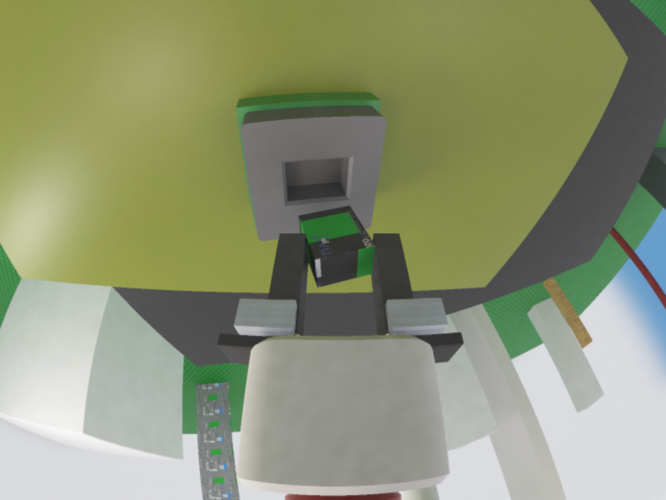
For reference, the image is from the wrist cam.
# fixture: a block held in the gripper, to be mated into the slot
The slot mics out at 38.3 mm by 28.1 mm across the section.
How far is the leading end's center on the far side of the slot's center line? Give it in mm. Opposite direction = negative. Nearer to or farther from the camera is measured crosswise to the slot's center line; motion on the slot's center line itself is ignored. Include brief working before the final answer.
Leading end at (325, 224), slot at (317, 181)
Gap along the axis ≈ 19.1 mm
Pushed straight in, it lands at (319, 205)
Its miss has a component of 23.2 px farther from the camera
Scale that way ≈ 1.29 px/mm
Offset = 23.2 / 1.29 = 18.0 mm
Answer: 18.0

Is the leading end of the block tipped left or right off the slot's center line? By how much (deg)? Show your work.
Leading end at (325, 224)
30 mm back along its center line: (341, 257)
If it were straight, that would be at (335, 261)
The difference has a component of 6.5 px right
At about 1.91 px/mm, that's 6.5 / 1.91 = 3.4 mm
Its rear end leans asin(3.4 / 30) = 7° that way, so its leading end points left
Answer: left, 7 deg

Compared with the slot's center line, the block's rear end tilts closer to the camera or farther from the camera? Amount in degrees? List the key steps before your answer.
If it were straight, the block would be seen about 42° from end-on
It's seen about 40° from end-on
Its rear end leans 42 - 40 = 2° closer to the camera, so its leading end points farther from the camera
Answer: closer, 2 deg

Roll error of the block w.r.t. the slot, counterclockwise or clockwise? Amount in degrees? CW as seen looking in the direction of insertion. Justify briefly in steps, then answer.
Across its leading end, its midline runs from (299, 229) to (349, 219)
Matched to the slot, that would run from (299, 228) to (349, 220)
So it's rolled about 2° counterclockwise
Answer: counterclockwise, 2 deg
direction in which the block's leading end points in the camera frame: [-0.30, -0.65, 0.70]
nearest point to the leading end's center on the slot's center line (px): (323, 199)
